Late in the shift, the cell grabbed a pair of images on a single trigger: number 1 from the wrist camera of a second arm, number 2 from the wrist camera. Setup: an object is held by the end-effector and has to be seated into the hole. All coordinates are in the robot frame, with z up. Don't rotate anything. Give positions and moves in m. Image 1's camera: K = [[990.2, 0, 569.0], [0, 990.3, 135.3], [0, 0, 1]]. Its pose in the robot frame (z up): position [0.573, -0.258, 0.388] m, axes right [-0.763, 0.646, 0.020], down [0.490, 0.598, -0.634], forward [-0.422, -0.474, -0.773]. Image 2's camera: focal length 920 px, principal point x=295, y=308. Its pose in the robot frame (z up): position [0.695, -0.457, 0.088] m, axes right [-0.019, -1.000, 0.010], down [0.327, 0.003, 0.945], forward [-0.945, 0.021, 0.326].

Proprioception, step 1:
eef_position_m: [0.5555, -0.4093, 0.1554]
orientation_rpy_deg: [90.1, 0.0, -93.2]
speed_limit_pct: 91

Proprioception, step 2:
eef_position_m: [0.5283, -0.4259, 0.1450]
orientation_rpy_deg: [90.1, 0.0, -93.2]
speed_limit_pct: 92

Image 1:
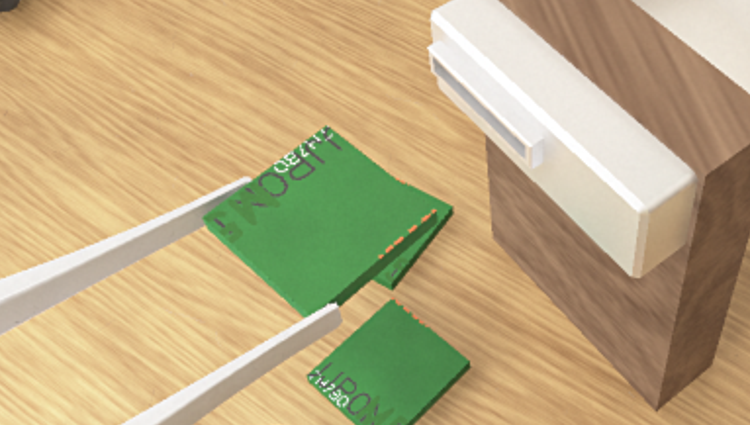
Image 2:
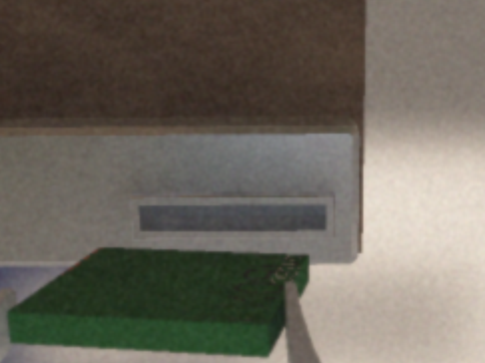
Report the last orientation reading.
[90.1, 0.0, -93.2]
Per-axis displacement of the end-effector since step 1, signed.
[-0.0272, -0.0166, -0.0104]
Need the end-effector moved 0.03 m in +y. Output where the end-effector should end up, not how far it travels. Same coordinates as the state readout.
[0.5283, -0.3959, 0.1450]
